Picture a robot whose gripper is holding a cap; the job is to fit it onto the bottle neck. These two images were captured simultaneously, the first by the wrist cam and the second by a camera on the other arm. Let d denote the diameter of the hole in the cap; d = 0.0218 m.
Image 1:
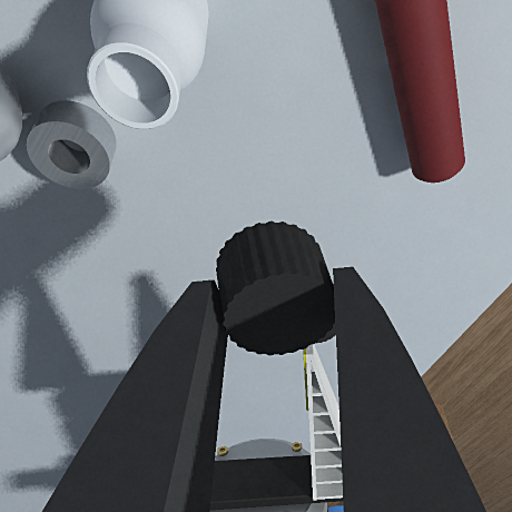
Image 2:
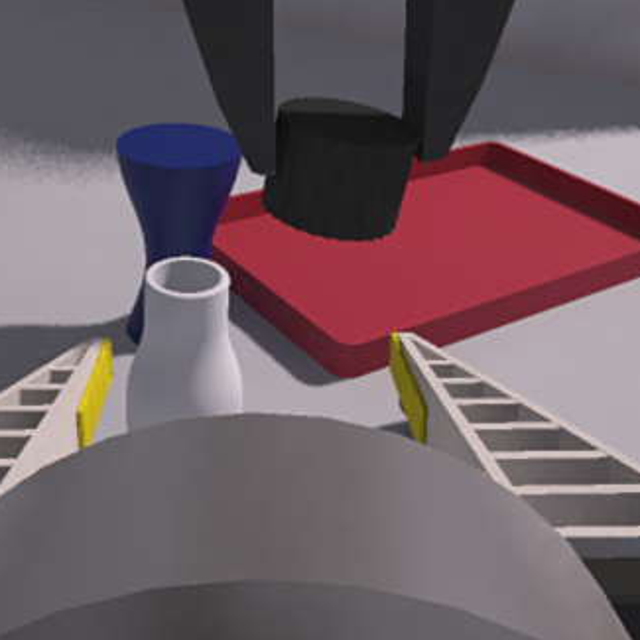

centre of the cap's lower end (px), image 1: (270, 265)
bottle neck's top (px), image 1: (133, 89)
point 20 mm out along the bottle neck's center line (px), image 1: (121, 129)
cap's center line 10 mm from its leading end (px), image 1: (276, 291)
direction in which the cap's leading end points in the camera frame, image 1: [-0.27, -0.73, 0.63]
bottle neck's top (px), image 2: (187, 276)
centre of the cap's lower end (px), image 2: (328, 210)
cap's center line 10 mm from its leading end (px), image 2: (338, 165)
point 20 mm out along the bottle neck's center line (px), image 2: (188, 202)
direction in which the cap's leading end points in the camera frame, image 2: [-0.16, 0.88, 0.45]
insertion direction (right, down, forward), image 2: [-0.05, 0.88, 0.47]
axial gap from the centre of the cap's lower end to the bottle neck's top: 34 mm
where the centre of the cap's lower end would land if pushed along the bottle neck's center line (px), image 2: (314, 349)
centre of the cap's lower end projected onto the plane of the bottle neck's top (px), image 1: (266, 191)

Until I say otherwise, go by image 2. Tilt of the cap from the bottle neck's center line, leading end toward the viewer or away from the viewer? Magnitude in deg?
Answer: 1 degree toward

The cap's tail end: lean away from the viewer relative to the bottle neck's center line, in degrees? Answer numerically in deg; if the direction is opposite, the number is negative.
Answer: 1

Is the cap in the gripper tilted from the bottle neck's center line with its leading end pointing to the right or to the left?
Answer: left

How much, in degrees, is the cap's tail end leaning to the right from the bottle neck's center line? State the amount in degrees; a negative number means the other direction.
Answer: 7

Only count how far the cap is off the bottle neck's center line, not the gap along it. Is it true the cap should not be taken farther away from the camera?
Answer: No

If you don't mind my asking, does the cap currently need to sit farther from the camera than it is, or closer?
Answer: farther

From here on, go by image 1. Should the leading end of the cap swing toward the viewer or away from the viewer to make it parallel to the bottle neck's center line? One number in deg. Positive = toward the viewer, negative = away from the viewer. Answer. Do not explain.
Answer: 3

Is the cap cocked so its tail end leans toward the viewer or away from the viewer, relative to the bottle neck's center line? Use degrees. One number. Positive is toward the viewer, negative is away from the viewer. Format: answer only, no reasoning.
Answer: 3

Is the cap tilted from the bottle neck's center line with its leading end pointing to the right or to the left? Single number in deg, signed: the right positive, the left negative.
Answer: -6

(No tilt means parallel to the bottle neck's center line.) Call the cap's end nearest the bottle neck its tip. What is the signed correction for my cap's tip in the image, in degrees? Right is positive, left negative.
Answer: 6°
